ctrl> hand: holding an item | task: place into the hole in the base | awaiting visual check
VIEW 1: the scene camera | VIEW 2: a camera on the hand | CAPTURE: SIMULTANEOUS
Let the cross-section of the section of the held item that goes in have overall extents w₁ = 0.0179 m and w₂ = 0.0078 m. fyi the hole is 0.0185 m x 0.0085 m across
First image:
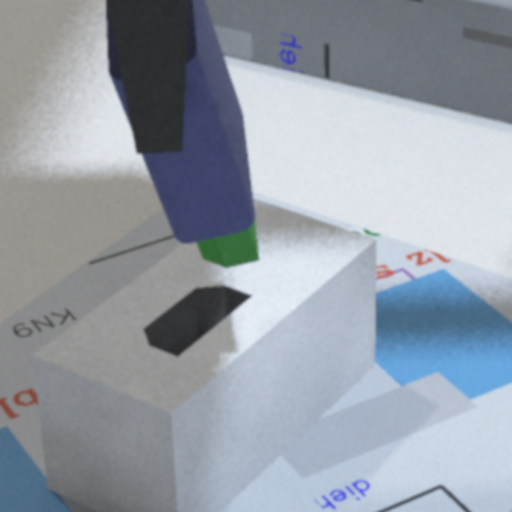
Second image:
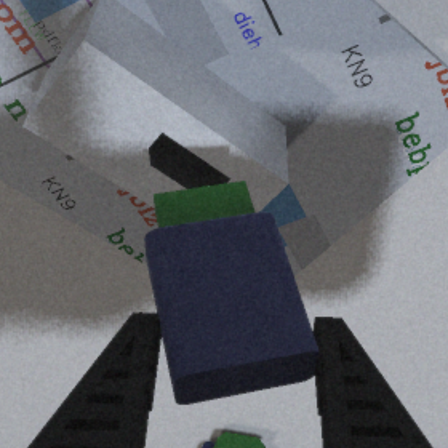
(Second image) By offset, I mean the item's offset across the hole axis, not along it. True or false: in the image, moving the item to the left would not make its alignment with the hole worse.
True
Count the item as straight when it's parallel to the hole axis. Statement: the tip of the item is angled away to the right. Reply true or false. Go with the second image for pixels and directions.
false
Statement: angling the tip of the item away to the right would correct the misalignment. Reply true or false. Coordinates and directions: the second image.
true
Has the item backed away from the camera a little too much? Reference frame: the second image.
No
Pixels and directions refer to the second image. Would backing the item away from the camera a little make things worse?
No
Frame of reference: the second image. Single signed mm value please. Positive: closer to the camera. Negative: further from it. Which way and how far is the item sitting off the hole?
5.9
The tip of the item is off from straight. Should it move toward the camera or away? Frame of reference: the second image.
away
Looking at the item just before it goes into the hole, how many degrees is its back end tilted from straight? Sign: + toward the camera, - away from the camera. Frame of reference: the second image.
-11.6°
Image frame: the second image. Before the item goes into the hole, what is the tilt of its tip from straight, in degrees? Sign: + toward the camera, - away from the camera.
+11.6°
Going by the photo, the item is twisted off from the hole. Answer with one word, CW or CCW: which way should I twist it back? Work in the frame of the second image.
CW
